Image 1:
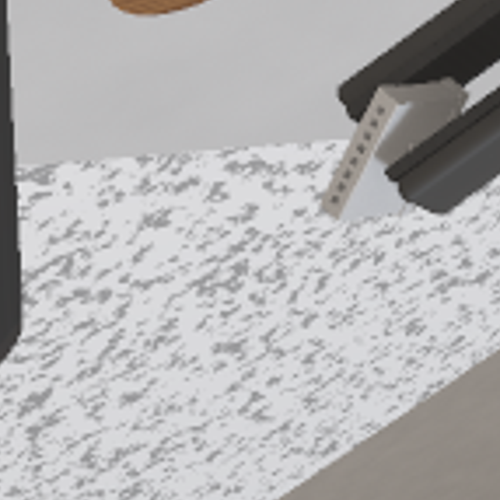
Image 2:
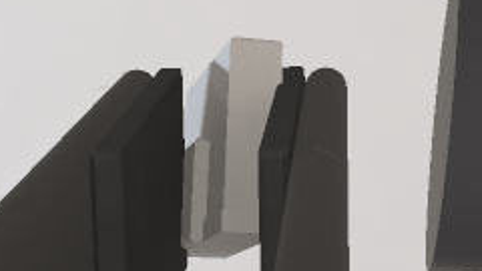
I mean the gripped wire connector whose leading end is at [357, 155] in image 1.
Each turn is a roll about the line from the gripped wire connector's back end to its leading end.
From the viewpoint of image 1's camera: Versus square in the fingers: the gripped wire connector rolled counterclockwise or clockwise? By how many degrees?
18° counterclockwise
